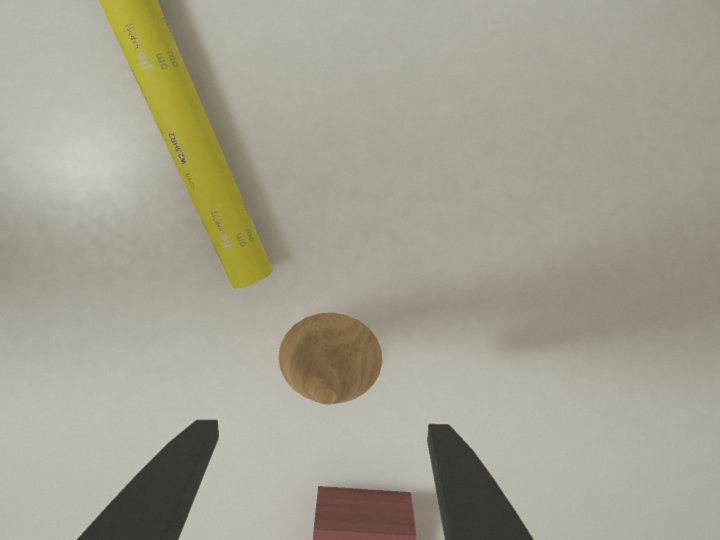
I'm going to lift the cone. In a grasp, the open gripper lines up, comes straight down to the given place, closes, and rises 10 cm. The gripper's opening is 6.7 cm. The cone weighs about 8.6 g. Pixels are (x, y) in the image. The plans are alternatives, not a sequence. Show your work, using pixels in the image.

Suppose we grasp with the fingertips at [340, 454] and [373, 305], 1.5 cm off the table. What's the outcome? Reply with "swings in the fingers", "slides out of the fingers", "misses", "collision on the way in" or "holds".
Way in: clear.
The fingers overlap it by 0.6 cm from their tips.
They meet a corner or a slope.
That's too steep for friction to hold.
Answer: slides out of the fingers

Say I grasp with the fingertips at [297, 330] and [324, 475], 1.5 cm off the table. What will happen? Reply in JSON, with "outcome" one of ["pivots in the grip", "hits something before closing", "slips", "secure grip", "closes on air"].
Way in: clear.
The fingers overlap it by 1.0 cm from their tips.
They meet a corner or a slope.
That's too steep for friction to hold.
Answer: {"outcome": "slips"}
